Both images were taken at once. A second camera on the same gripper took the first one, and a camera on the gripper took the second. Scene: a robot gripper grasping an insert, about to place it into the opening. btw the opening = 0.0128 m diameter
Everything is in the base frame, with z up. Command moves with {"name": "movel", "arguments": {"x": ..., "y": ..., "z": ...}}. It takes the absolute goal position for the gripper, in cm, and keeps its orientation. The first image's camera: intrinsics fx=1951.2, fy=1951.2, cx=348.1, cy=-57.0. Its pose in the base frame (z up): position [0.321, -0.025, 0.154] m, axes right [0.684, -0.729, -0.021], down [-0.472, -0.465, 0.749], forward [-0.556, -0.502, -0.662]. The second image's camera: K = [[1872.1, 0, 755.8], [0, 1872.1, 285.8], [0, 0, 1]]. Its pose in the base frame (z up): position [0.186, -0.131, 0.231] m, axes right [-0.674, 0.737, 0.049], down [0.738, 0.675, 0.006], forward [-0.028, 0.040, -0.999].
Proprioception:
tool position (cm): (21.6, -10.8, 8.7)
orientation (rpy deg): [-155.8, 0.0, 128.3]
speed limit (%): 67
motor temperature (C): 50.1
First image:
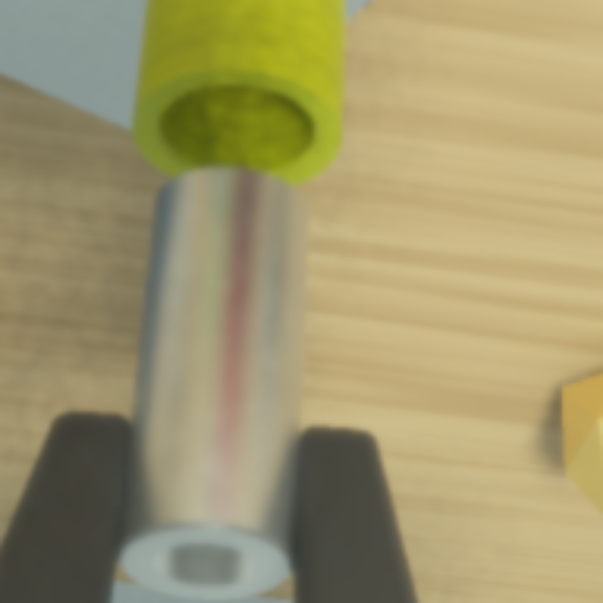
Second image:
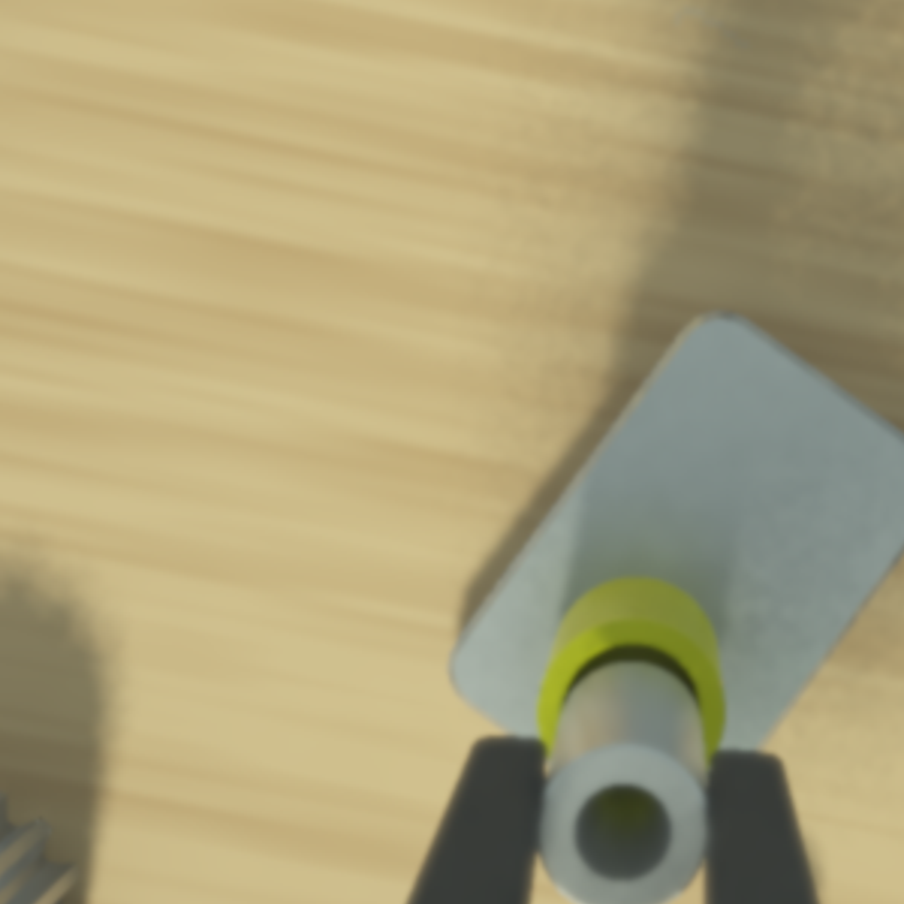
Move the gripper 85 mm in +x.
{"name": "movel", "arguments": {"x": 30.1, "y": -10.8, "z": 8.7}}
